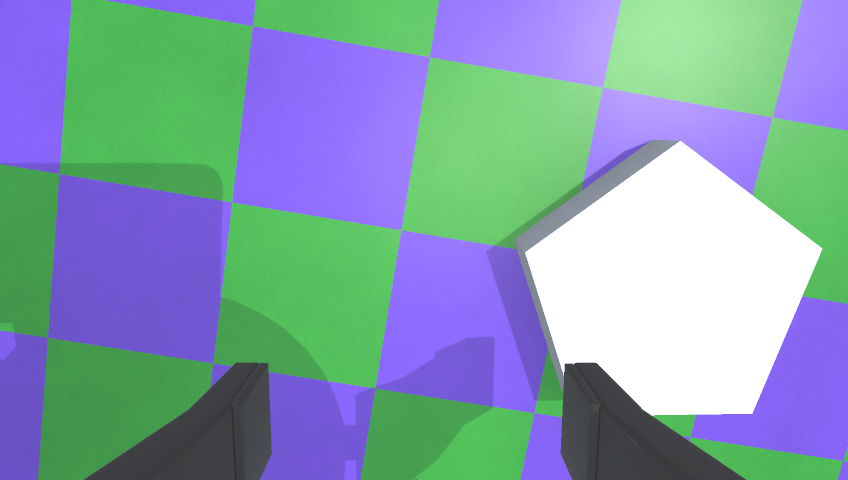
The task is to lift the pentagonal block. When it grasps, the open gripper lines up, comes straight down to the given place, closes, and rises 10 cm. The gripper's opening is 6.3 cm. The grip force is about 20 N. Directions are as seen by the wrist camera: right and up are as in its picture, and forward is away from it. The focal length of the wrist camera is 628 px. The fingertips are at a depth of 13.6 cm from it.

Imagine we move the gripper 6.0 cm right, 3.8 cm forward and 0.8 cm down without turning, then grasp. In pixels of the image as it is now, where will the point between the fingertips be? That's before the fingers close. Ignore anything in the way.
(634, 400)

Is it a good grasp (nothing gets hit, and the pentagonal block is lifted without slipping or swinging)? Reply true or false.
true
